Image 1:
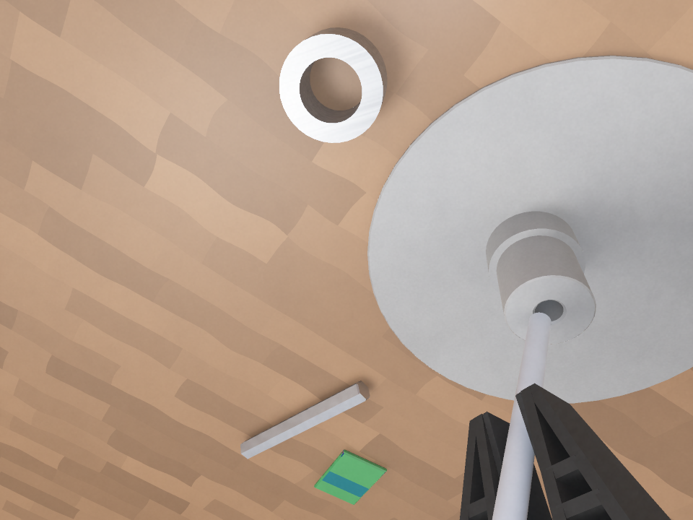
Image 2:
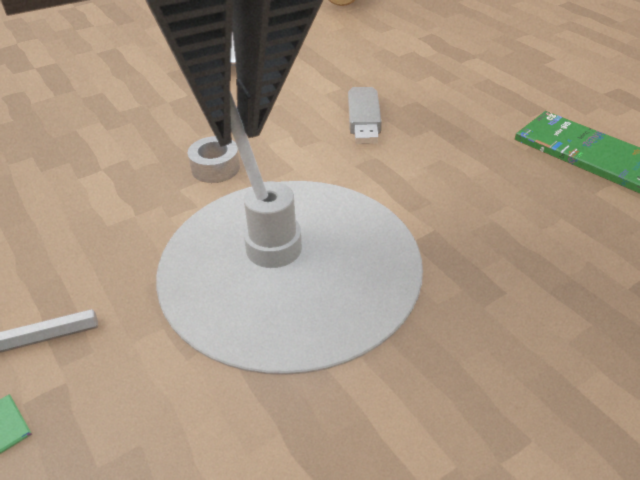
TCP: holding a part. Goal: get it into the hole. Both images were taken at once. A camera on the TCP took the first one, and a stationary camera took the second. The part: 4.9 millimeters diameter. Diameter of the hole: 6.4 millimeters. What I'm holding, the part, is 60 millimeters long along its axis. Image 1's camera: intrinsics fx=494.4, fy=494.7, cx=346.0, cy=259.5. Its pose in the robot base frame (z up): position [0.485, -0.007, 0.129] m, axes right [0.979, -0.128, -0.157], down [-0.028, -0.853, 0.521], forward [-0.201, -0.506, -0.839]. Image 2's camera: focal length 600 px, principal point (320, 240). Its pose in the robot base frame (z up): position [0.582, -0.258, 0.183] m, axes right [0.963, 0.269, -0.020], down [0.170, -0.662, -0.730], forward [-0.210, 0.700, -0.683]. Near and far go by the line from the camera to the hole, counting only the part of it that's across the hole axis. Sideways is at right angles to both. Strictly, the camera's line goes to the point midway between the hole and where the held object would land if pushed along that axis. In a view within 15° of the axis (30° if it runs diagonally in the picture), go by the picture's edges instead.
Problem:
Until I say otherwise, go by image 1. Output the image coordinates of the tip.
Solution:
(540, 320)
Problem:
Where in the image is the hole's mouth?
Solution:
(549, 312)
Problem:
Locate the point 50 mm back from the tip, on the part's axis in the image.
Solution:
(511, 503)
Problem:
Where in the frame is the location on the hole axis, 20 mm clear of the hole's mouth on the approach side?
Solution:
(568, 373)
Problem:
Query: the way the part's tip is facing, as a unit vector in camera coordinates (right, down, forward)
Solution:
[0.40, -0.48, 0.78]
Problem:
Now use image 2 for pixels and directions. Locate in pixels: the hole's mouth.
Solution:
(268, 196)
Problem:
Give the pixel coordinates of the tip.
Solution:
(262, 197)
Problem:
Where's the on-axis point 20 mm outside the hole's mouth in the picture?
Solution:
(264, 155)
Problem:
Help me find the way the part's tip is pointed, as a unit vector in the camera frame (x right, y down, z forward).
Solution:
[0.24, 0.78, 0.58]
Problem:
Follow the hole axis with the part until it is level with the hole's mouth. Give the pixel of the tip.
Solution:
(262, 198)
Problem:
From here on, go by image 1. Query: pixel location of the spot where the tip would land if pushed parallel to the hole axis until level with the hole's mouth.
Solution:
(539, 318)
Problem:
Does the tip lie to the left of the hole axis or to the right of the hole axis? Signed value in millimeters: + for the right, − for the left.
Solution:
-2.5
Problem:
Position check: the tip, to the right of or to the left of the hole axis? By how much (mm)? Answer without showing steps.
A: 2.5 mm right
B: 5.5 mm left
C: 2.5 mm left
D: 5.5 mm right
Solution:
C
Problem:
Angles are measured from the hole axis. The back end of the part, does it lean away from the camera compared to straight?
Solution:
No
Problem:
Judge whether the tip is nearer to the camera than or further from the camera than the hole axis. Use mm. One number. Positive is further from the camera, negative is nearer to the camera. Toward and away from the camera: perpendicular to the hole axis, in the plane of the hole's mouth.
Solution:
1.2
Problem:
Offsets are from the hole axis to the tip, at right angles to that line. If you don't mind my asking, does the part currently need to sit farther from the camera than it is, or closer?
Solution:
closer
